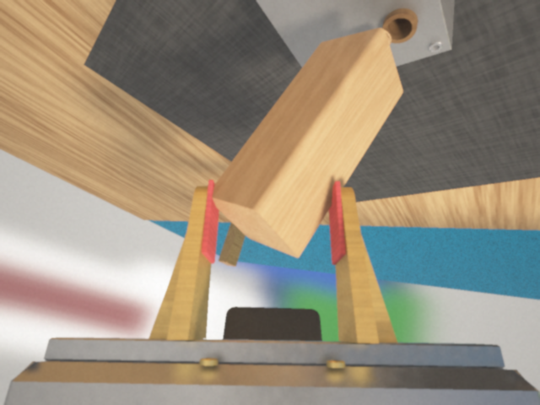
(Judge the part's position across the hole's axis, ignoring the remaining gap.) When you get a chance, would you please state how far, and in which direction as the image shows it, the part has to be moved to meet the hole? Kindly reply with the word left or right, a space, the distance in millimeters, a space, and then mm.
right 7.1 mm
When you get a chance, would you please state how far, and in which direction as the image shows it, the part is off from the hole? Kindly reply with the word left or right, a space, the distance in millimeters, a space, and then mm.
left 7.1 mm
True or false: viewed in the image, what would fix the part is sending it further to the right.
True
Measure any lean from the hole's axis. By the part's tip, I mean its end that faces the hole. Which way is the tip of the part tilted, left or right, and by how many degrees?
Right, 17.3 degrees
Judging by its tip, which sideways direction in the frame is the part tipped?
Right
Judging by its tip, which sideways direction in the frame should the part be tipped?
Left
